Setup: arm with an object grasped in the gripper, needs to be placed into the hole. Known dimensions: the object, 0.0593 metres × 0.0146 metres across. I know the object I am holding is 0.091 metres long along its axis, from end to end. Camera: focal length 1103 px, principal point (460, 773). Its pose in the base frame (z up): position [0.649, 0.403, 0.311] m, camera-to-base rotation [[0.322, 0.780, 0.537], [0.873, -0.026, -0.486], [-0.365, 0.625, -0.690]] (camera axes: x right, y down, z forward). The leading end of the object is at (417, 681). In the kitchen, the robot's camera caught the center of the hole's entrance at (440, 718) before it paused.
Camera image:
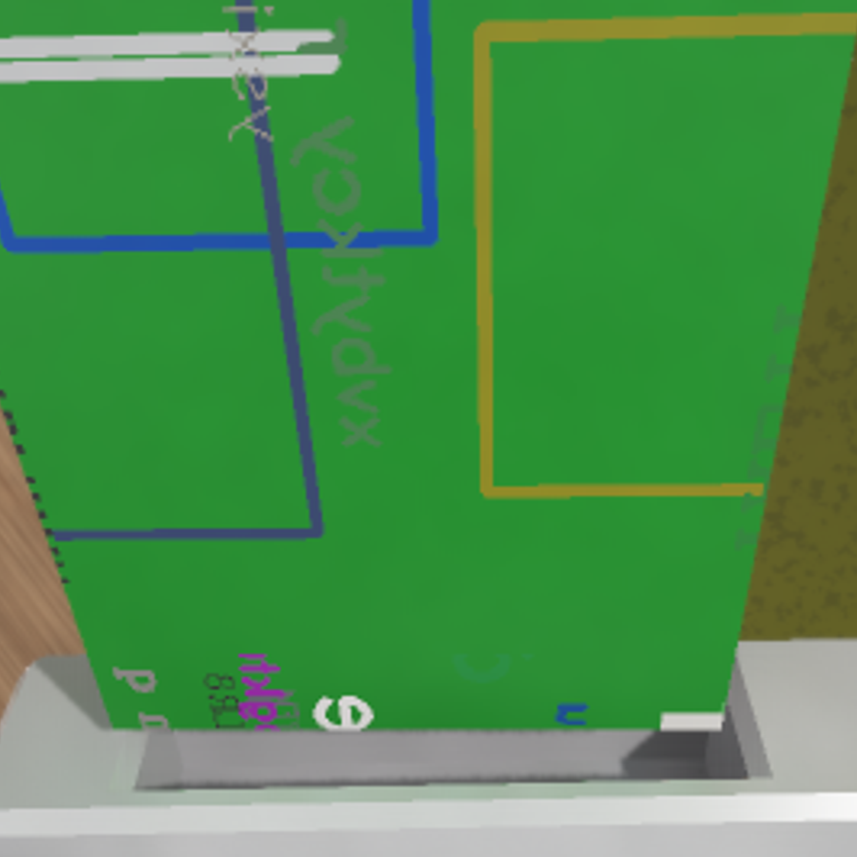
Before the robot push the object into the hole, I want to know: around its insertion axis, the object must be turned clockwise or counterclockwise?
Counterclockwise
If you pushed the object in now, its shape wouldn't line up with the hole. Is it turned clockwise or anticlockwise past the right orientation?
It's turned clockwise past it.
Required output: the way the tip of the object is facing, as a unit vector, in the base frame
[0.94, -0.34, -0.07]
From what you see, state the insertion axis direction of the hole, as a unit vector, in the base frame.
[0.94, -0.35, -0.05]
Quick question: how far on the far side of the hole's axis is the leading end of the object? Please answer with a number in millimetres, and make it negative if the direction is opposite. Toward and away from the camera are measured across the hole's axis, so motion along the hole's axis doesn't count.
2.6
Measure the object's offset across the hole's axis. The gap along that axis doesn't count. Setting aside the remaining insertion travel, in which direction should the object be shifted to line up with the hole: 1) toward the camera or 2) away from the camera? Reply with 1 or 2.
1
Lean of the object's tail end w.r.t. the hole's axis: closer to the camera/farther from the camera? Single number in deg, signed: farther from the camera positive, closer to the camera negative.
-1
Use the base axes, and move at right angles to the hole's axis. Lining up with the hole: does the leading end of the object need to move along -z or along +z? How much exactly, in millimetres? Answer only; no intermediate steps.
1.5 mm +z
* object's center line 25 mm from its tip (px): (401, 460)
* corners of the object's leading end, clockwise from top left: (146, 637), (702, 635), (720, 730), (113, 730)
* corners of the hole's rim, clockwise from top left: (158, 674), (722, 663), (752, 766), (129, 778)
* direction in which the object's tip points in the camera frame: [0.03, 0.70, 0.72]
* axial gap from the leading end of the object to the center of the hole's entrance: 2.9 mm
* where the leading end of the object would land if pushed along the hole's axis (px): (419, 702)
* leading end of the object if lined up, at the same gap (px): (439, 696)
